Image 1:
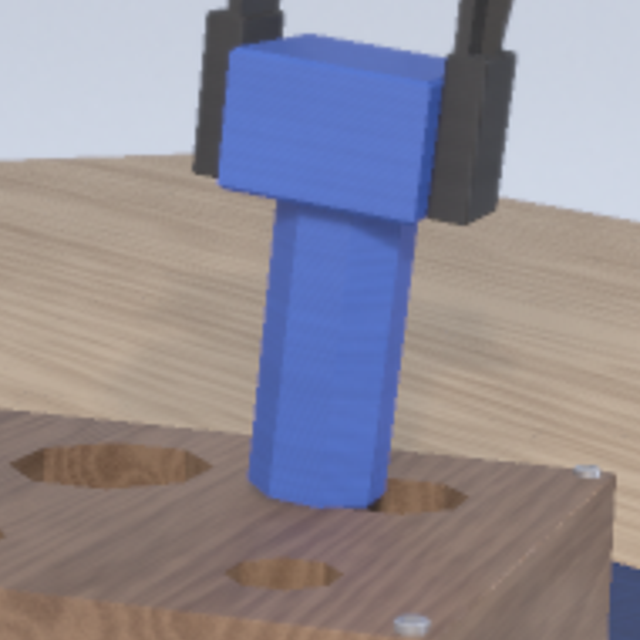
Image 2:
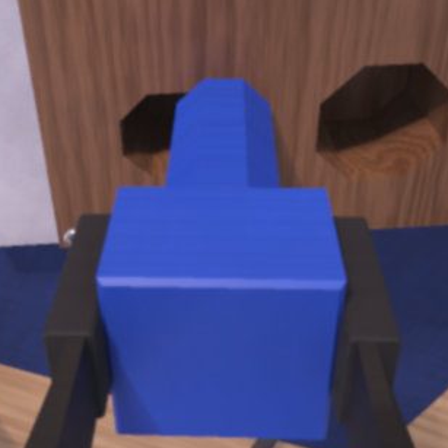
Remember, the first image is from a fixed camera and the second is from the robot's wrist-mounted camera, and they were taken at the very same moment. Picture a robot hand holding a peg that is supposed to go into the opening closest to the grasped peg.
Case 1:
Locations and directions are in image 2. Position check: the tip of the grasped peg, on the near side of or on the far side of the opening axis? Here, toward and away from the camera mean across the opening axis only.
near side
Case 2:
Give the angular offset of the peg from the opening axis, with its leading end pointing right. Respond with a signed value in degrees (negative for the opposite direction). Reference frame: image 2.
6
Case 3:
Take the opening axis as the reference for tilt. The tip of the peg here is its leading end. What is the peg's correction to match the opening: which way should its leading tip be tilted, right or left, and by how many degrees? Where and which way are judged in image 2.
Left, 6 degrees
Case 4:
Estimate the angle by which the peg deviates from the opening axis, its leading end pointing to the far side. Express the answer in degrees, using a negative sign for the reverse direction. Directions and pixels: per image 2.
3
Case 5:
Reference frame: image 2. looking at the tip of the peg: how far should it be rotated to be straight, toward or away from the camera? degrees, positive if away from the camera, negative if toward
-3°
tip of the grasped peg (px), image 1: x=316, y=485
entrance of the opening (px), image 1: x=395, y=495
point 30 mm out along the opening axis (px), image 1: x=399, y=355
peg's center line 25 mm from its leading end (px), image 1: x=329, y=370
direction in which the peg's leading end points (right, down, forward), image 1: [-0.14, 0.93, 0.33]
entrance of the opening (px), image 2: x=170, y=136
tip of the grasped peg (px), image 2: x=223, y=120
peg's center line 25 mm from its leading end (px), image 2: x=222, y=167
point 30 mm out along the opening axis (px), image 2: x=174, y=198
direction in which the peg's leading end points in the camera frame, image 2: [0.04, -0.51, 0.86]
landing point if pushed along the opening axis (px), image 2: x=222, y=117
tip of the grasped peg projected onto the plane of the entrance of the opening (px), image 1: x=316, y=494
